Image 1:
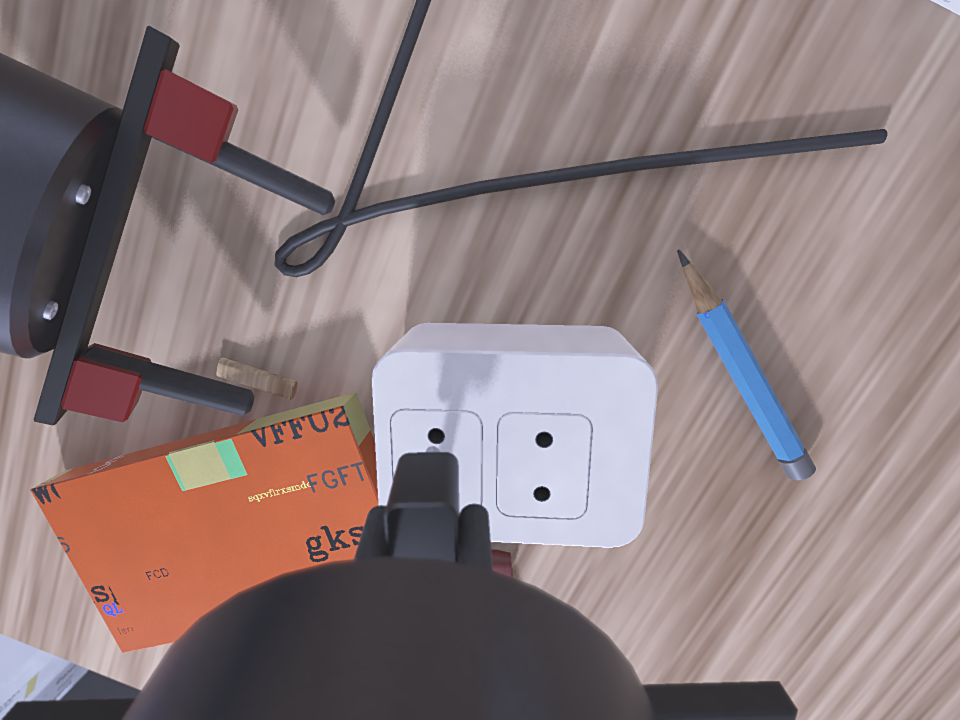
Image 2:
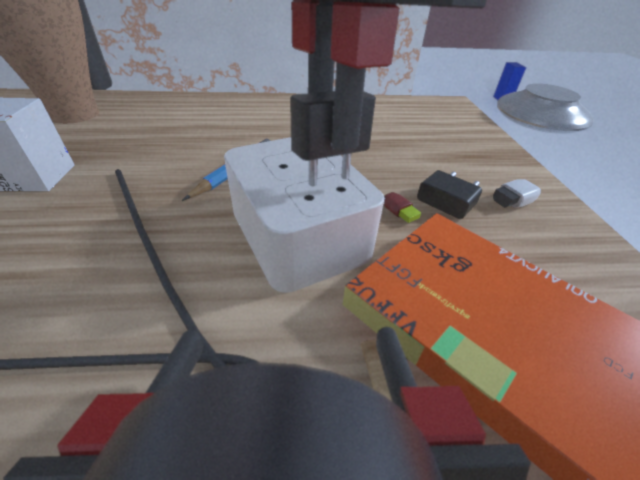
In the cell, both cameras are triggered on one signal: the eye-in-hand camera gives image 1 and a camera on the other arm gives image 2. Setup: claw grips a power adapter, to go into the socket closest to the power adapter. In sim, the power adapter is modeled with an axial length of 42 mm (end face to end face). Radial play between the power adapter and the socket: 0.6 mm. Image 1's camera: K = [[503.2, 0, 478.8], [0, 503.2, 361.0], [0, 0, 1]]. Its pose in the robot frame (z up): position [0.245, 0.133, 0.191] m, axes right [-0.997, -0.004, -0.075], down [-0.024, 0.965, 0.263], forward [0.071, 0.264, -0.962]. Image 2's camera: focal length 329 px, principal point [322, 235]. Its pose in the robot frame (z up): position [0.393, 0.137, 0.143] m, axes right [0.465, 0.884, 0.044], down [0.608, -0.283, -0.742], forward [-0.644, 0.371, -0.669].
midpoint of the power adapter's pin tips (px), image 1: [433, 478]
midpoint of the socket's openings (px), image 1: [436, 463]
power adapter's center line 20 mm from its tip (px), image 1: [429, 517]
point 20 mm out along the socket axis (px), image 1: [425, 495]
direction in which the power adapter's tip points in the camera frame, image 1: [-0.03, -0.31, 0.95]
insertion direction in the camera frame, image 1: [0.07, -0.26, 0.96]
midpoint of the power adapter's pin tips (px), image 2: [329, 181]
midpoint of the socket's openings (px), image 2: [325, 193]
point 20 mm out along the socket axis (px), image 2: [327, 159]
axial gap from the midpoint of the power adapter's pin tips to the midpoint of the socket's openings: 6.9 mm
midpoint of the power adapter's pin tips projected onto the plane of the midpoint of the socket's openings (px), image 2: [328, 192]
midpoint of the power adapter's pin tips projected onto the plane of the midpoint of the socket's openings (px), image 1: [437, 468]
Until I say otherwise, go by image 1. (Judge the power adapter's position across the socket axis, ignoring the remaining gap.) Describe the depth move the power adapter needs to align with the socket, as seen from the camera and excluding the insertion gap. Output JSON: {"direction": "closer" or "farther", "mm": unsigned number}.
{"direction": "closer", "mm": 1.8}
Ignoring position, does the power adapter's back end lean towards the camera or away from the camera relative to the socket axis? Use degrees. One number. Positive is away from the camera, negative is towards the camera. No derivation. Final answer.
+0.8
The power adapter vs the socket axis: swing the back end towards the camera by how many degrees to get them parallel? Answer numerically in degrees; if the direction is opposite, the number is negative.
+0.8
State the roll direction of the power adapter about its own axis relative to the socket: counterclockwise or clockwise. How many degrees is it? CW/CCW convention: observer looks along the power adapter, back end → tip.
0.4 degrees counterclockwise
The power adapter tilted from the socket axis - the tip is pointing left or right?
left
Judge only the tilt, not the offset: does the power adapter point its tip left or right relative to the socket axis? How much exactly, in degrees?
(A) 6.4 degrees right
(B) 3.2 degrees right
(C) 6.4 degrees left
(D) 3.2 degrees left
C
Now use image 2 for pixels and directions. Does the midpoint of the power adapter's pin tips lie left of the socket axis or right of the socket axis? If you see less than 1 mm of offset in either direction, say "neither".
right
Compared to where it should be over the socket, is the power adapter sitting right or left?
right
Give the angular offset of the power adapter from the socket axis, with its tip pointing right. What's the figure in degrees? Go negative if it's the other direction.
+0.6
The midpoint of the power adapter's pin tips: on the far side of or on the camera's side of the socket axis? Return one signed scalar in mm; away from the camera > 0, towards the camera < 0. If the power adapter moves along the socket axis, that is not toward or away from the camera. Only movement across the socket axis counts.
+1.0
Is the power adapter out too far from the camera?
Yes
